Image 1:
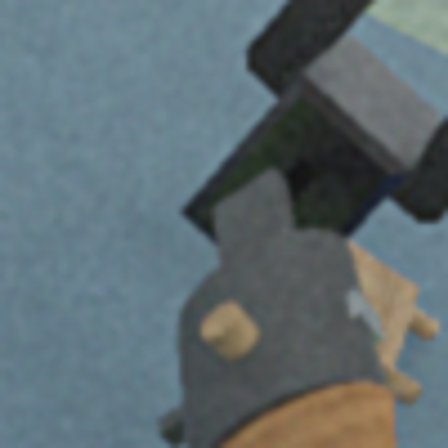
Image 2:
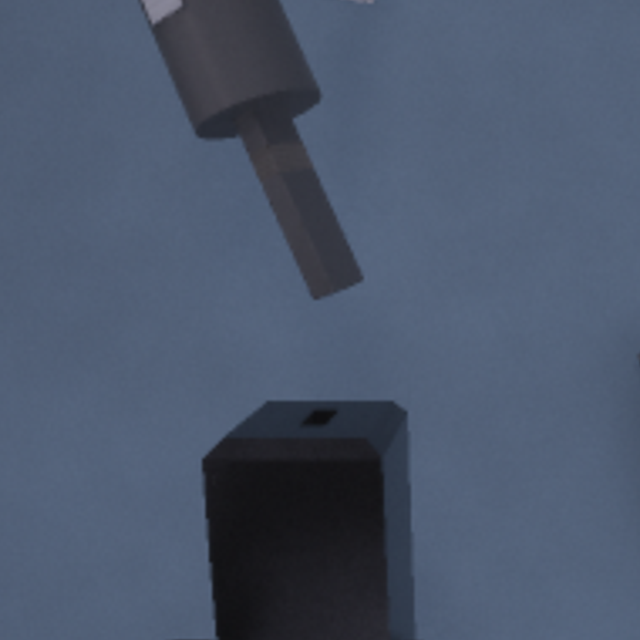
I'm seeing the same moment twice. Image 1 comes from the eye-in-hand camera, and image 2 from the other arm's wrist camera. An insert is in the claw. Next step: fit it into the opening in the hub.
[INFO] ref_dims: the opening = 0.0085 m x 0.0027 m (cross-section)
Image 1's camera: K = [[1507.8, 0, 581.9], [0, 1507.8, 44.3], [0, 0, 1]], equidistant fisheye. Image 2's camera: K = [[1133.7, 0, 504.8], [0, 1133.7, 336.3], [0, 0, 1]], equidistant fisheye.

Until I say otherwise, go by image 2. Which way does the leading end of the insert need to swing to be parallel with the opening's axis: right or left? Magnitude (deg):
left, 23 degrees

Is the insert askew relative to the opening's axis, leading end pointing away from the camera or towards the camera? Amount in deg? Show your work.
If it were straight, the insert would be seen about 86° from end-on
It's seen about 92° from end-on
Its rear end leans 92 - 86 = 6° away from the camera, so its leading end points towards the camera
Answer: towards, 6 degrees

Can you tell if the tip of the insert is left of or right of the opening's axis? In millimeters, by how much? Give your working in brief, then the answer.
Leading end at (340, 290), opening at (318, 417)
Gap along the axis ≈ 12.8 mm
Pushed straight in, it lands at (344, 419)
Its miss has a component of 25.8 px right
Scale that way ≈ 9.99 px/mm
Offset = 25.8 / 9.99 = 2.6 mm
Answer: right, 2.6 mm

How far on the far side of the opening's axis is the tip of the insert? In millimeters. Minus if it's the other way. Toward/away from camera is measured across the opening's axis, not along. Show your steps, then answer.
Image 2: leading end at (340, 290), opening at (318, 417)
Image 1: leading end at (249, 194), opening at (285, 193)
Let g be the gap along the axis, d the offset away from image 2's camera, and s the offset to the right in image 2
s ≈ 2.6 mm
In image 2 it looks 12.3 mm out along the axis: 0.98 g + 0.19 d = 12.3
In image 1 it looks 2.7 mm out along the axis: 0.3 g + 0.94 d + 0.15 s = 2.7
Solving: g = 12.9 mm, d = -1.7 mm
Answer: -1.7

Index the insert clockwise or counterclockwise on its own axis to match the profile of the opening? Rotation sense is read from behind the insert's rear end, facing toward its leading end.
counterclockwise
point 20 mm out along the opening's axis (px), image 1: (247, 238)
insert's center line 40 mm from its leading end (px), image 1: (286, 435)
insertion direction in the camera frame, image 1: [0.01, -0.13, 0.99]
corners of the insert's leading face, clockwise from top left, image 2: (314, 301), (333, 291), (364, 280), (345, 289)
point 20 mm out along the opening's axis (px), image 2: (311, 217)
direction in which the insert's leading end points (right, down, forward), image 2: [0.42, 0.91, 0.07]
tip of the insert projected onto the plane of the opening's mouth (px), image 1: (274, 168)
